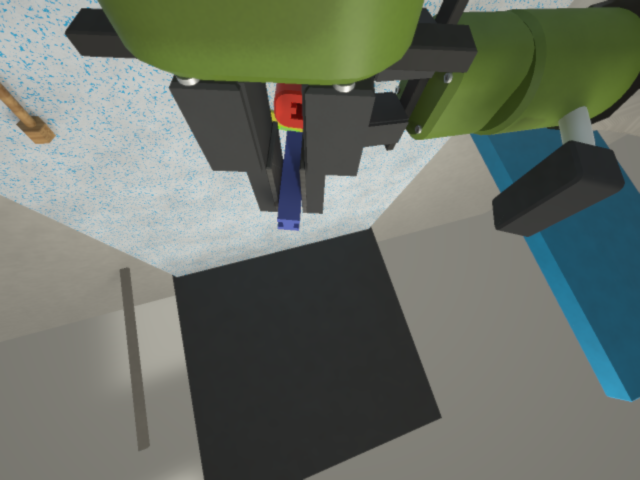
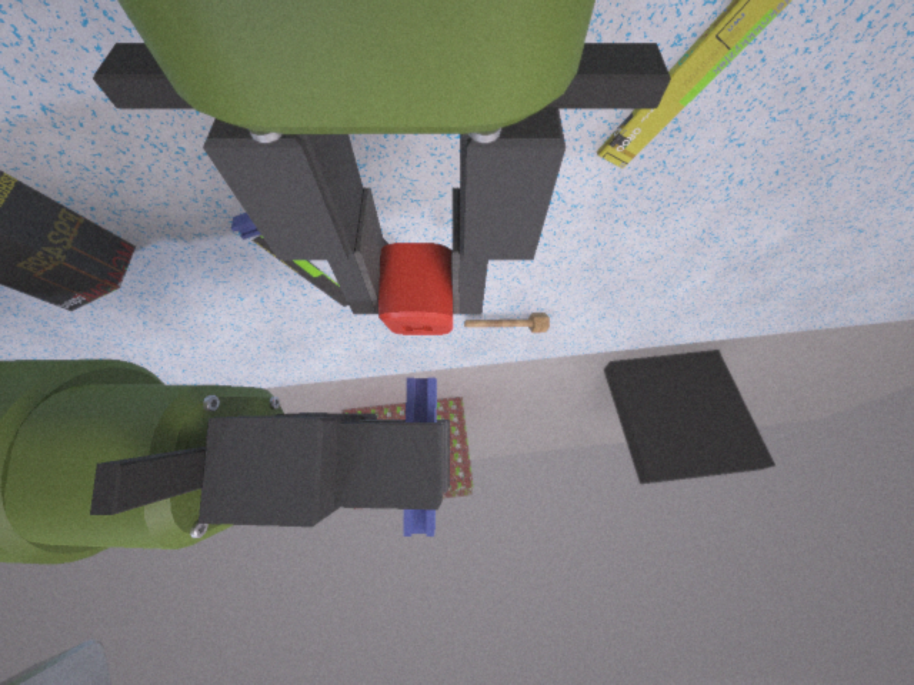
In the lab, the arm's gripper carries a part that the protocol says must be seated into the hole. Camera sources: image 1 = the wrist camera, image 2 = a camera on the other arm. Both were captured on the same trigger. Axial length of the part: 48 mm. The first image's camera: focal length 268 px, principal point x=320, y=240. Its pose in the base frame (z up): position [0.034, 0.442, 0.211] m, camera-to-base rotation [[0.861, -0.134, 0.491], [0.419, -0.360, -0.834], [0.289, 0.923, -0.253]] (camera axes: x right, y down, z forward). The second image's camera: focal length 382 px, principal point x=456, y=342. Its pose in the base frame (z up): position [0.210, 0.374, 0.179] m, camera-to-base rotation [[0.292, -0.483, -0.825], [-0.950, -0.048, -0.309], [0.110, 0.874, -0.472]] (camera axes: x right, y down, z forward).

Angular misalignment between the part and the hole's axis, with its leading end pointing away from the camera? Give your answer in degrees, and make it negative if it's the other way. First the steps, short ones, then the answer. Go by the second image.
If it were straight, the part would be seen about 87° from end-on
It's seen about 87° from end-on
Its rear end leans 87 - 87 = 0°
Answer: 0

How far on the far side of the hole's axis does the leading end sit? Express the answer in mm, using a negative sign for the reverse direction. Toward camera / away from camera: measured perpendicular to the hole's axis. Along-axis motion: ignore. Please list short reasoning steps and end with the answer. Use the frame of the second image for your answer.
The second image: leading end at x=422, y=378, hole at x=417, y=329
The first image: leading end at x=296, y=138, hole at x=300, y=111
Let g be the gap along the axis, d the offset away from the second image's camera, and s the offset to the right in the second image
s ≈ 1.9 mm
In the second image it looks 16.4 mm out along the axis: 0.98 g + 0.19 d = 16.4
In the first image it looks -0.8 mm across the axis (right is positive): -1.0 d - 0.07 s = -0.8
Solving: g = 16.6 mm, d = 0.7 mm
Answer: 0.7
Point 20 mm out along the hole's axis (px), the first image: x=297, y=141
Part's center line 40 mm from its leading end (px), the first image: x=290, y=208
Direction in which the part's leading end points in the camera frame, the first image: [0.03, -0.91, 0.41]
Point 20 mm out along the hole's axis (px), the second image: x=416, y=388
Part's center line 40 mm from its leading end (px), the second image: x=420, y=504
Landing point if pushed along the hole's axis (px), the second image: x=422, y=329
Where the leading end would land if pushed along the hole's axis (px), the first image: x=298, y=114
